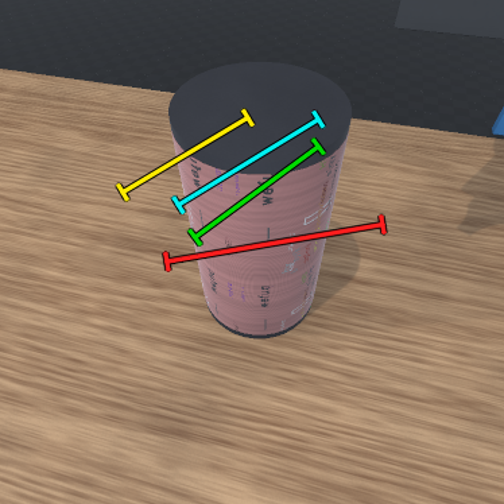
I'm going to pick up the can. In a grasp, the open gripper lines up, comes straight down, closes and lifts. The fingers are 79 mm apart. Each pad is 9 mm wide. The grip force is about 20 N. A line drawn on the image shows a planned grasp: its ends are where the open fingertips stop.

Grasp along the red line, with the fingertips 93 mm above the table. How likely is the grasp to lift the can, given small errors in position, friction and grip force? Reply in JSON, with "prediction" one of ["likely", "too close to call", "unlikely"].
{"prediction": "unlikely"}
